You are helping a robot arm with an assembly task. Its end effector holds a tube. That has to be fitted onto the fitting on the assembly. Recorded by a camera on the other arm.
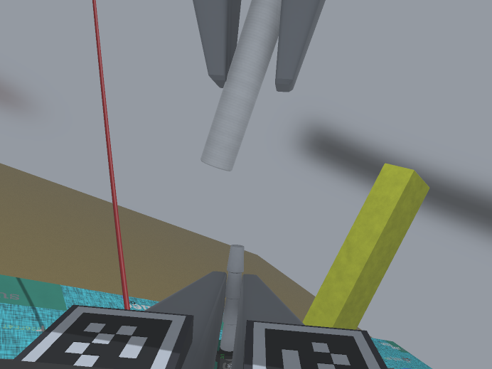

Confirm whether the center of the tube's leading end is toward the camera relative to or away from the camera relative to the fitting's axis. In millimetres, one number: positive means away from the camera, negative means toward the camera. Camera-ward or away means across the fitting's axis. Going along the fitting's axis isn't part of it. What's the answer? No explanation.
0
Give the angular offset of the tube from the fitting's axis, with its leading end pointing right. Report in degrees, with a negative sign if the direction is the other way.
-14.1
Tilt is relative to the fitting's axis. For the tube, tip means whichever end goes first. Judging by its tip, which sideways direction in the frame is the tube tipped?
Left
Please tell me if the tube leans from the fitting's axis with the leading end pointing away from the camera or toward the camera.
away
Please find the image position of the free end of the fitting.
[237, 245]
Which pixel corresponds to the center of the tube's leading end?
[216, 165]
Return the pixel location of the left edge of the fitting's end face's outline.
[230, 245]
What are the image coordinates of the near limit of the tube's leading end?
[214, 167]
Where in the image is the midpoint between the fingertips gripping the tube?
[252, 86]
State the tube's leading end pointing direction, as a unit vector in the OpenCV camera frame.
[-0.34, 0.92, 0.20]
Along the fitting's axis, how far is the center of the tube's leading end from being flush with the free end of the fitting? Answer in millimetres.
22 mm
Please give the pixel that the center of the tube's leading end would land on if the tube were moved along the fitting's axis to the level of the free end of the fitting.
[209, 244]
